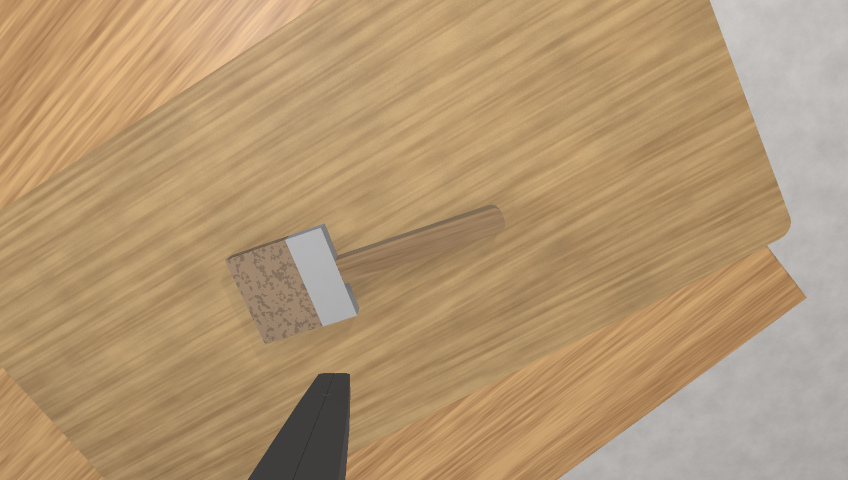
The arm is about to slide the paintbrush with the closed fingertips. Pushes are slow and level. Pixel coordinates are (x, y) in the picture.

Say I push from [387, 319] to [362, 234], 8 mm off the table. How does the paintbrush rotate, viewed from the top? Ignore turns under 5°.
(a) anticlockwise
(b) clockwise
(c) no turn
a
